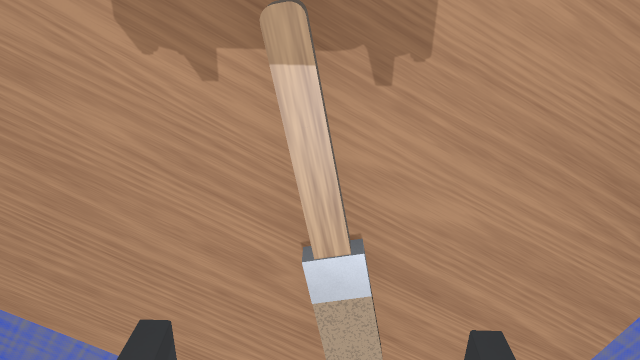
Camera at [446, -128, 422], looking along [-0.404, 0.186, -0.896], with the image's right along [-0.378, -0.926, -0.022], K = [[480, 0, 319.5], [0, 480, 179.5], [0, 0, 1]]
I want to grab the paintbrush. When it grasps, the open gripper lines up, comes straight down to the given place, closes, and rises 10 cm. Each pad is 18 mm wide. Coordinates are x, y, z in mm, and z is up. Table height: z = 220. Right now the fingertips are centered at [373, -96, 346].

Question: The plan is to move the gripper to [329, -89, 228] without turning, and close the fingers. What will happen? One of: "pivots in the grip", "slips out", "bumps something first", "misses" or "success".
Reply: success
